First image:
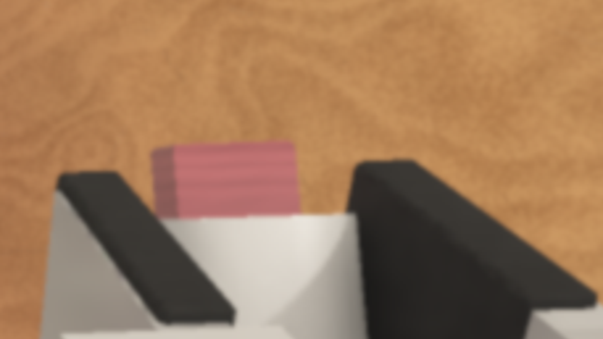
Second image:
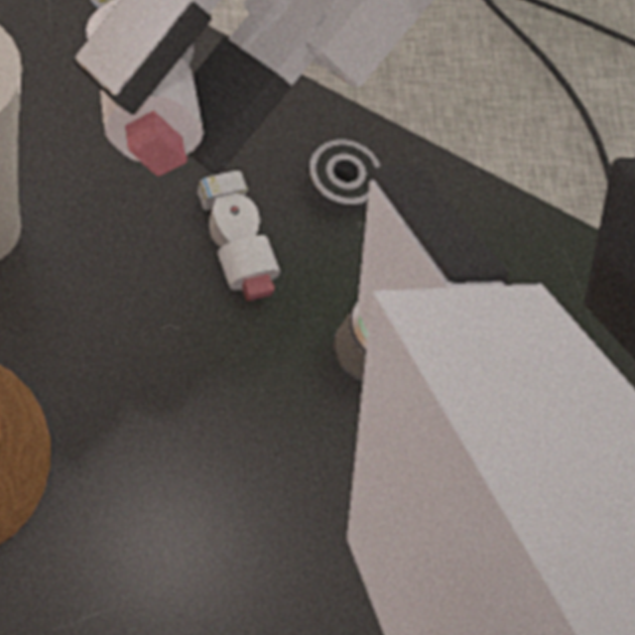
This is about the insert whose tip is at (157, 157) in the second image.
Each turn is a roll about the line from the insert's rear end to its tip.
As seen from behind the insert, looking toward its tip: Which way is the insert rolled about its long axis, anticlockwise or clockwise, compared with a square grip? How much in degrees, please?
anticlockwise, 6°
